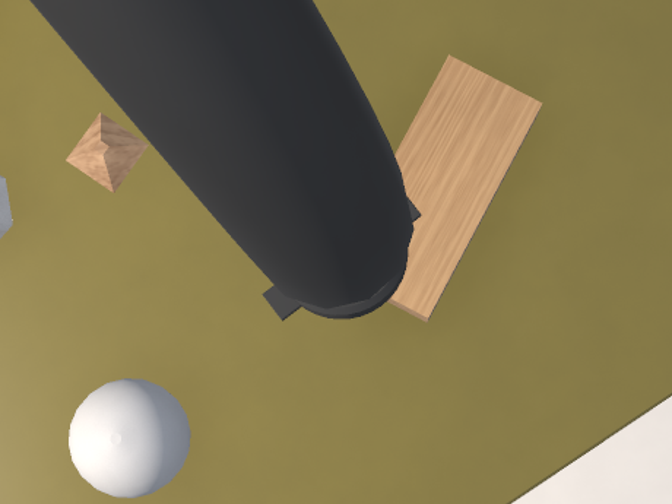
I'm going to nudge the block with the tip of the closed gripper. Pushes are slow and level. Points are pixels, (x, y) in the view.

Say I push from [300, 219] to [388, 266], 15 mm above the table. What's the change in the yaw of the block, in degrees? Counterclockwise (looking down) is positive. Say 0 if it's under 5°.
19
